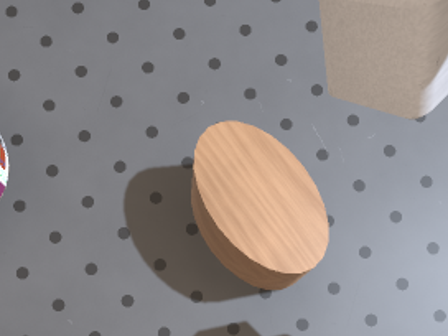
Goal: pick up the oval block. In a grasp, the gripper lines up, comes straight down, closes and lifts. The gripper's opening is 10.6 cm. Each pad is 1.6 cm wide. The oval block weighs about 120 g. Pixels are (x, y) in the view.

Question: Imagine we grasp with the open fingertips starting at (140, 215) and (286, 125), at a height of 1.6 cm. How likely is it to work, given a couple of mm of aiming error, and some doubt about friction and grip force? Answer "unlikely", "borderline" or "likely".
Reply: borderline
